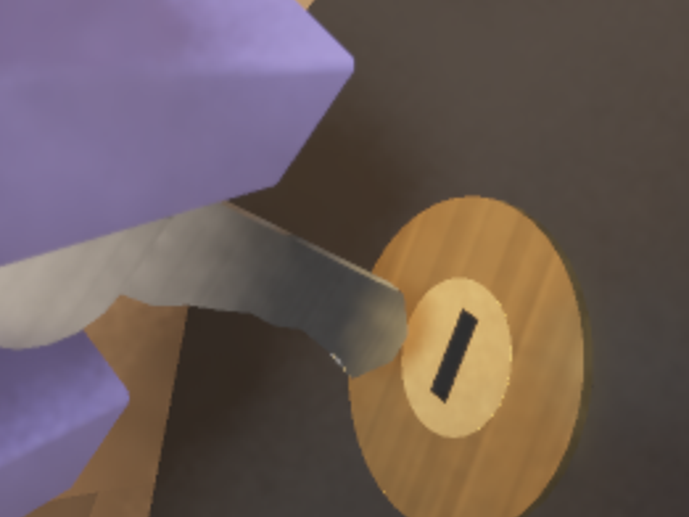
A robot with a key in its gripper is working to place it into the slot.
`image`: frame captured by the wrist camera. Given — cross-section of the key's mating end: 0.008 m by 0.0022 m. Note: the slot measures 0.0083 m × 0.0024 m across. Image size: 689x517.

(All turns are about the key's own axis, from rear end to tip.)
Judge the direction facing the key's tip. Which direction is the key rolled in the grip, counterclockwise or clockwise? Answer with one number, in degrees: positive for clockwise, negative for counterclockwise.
23
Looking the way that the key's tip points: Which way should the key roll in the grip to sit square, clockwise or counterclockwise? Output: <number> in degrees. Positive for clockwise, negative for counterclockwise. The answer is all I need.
23
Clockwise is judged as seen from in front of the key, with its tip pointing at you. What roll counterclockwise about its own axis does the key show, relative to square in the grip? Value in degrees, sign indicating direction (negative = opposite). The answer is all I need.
-23
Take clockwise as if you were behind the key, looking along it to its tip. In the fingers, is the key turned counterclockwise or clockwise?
counterclockwise
